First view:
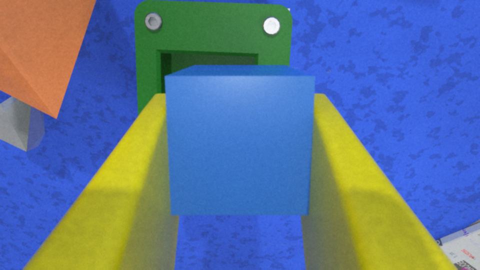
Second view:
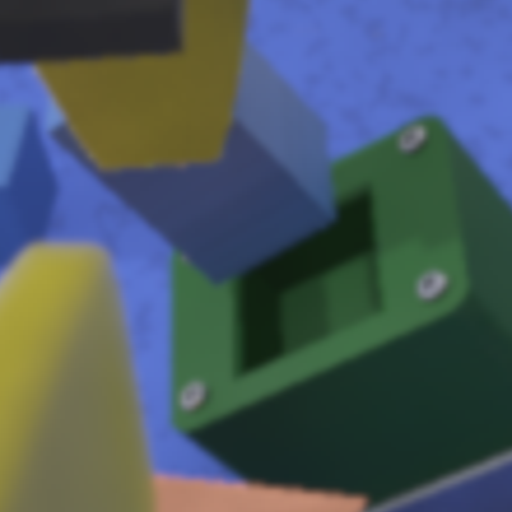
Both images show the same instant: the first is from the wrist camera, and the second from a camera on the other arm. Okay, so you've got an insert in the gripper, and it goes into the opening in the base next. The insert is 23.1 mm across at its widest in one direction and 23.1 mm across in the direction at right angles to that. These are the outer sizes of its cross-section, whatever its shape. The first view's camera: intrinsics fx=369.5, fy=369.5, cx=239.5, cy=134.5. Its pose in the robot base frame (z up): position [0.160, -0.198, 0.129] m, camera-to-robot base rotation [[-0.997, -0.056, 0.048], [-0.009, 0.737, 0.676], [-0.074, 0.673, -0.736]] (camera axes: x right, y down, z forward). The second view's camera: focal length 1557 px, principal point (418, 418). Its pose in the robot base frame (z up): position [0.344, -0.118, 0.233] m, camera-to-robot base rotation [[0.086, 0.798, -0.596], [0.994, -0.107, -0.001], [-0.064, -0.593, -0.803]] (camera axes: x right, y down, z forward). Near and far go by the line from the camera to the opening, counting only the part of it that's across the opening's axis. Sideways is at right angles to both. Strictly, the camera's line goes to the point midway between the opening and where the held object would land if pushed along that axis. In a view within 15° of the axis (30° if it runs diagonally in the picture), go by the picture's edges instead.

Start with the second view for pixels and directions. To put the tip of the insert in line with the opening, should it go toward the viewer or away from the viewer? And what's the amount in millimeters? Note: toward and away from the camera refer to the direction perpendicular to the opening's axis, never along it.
toward, 8.9 mm
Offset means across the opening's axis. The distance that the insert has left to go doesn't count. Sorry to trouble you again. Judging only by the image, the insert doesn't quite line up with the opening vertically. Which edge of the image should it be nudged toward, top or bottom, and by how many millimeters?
Bottom, 5.0 mm
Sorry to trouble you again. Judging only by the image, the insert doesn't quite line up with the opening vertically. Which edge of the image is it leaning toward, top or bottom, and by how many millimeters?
Top, 5.0 mm
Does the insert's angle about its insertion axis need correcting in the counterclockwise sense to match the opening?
No.
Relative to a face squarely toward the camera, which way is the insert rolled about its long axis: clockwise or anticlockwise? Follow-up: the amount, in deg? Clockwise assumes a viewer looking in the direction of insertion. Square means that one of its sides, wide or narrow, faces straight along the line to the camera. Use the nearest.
clockwise, 26.8 deg
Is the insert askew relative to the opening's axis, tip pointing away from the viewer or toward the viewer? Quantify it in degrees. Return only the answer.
toward, 4.3 deg
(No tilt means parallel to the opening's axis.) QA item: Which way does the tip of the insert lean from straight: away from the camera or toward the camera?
The tip leans 4.3° toward the camera.
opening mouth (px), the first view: (206, 102)
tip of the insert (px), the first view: (239, 109)
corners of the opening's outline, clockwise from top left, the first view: (159, 53), (254, 57), (250, 148), (161, 144)
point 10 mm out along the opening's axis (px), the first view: (200, 109)
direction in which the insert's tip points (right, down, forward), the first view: [0.00, -0.23, 0.97]
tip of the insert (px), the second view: (272, 204)
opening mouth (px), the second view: (303, 278)
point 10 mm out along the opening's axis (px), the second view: (267, 244)
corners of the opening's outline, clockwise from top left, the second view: (235, 252), (367, 186), (379, 308), (238, 373)
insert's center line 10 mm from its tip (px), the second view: (233, 166)
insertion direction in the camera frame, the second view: [0.51, 0.48, 0.72]
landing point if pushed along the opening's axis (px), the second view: (300, 232)
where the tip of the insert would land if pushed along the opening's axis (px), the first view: (241, 104)
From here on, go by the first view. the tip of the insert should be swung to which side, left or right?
right
